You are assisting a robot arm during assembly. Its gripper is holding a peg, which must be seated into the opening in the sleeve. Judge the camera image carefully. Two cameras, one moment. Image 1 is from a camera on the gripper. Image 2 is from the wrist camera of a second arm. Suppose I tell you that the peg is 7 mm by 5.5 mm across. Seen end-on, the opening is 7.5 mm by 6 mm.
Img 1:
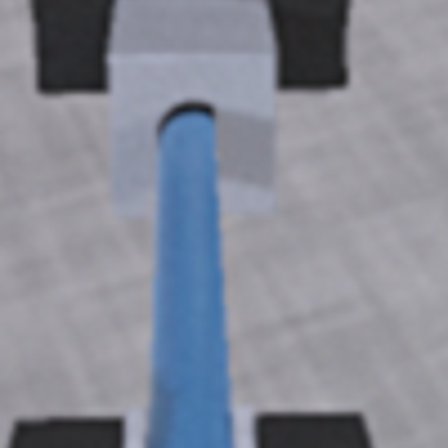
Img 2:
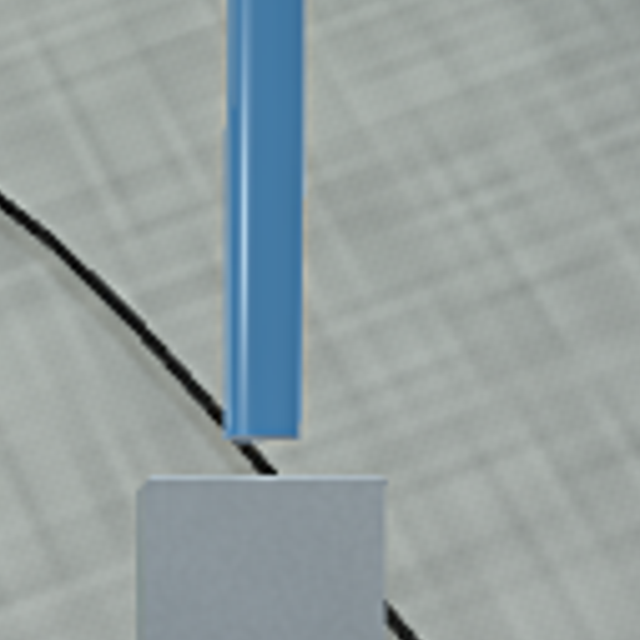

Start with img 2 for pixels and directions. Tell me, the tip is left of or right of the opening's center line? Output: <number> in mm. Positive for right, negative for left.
0.0

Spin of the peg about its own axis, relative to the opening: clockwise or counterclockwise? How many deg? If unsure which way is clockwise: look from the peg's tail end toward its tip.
0°

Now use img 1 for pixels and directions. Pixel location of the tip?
(193, 147)

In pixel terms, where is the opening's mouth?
(193, 137)

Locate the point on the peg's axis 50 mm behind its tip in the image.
(199, 392)

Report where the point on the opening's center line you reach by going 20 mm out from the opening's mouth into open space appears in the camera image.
(195, 212)

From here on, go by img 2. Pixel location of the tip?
(253, 438)

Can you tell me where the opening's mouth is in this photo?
(253, 480)

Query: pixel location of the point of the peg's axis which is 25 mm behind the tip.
(256, 97)

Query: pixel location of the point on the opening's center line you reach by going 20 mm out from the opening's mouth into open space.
(255, 209)

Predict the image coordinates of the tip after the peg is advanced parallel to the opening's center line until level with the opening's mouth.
(253, 480)

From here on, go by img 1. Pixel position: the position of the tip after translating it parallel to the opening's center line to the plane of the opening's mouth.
(193, 137)

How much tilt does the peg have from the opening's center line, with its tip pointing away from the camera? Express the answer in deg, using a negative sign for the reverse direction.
0
